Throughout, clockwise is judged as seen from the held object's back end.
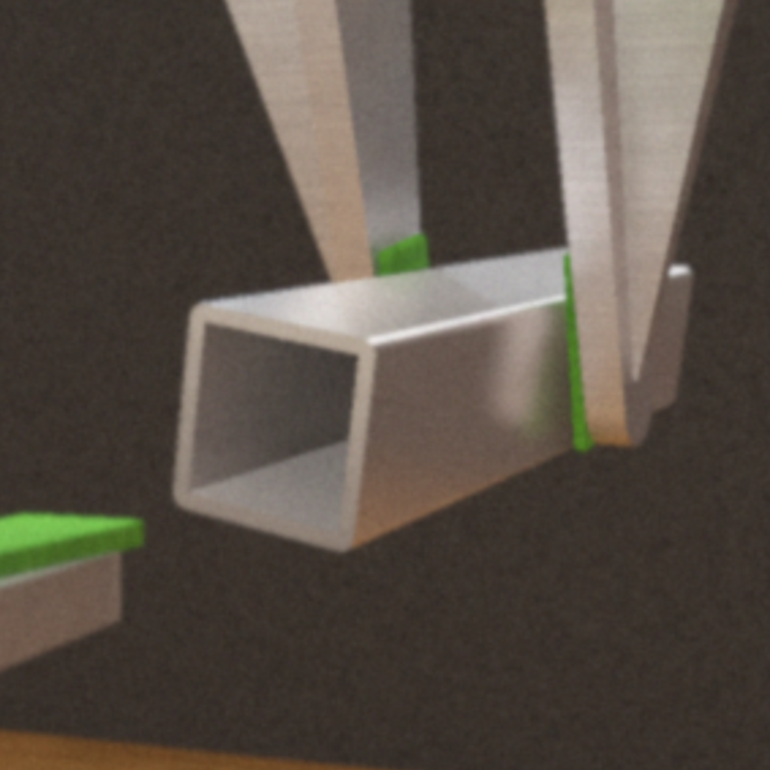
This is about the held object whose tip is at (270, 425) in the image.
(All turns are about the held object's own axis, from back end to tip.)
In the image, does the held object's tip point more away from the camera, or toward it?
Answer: toward
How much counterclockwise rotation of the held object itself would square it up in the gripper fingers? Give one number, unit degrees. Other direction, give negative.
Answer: -8
